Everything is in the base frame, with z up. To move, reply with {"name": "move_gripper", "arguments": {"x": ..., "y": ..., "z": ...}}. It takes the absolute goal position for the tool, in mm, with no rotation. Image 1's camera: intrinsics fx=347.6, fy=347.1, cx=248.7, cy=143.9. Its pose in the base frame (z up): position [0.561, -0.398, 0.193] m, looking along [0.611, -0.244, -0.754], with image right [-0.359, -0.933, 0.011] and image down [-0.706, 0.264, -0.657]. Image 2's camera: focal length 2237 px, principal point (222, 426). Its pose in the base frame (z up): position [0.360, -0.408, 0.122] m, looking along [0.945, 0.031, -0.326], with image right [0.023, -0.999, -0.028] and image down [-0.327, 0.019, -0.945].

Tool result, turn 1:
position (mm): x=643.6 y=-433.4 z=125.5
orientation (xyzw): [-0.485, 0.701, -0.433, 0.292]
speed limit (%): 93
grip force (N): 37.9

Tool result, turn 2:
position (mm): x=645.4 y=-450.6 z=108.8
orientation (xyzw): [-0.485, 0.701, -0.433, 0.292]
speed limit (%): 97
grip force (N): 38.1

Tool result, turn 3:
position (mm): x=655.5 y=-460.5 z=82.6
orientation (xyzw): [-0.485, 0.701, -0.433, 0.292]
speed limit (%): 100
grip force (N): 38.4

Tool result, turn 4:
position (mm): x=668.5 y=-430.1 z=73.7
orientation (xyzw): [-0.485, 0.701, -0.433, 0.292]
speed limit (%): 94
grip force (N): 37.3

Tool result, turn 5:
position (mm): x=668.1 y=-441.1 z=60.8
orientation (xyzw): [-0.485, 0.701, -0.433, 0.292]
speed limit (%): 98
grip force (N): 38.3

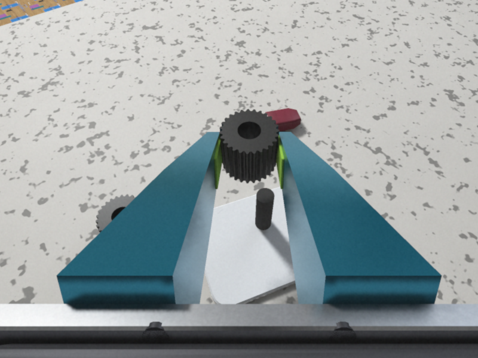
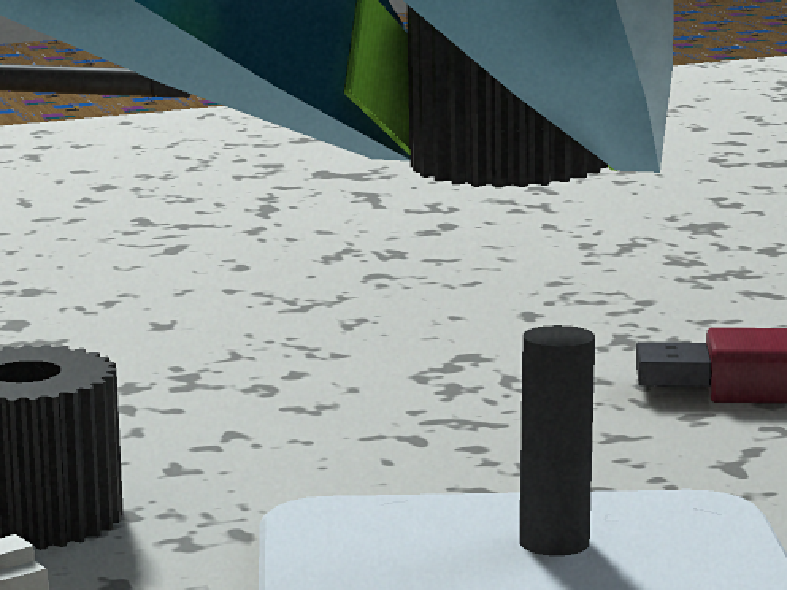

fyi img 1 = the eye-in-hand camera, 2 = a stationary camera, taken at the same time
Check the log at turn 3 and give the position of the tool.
x=655.5 y=-460.5 z=82.6

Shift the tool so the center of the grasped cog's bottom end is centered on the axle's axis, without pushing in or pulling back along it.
{"name": "move_gripper", "arguments": {"x": 659.0, "y": -447.2, "z": 60.8}}
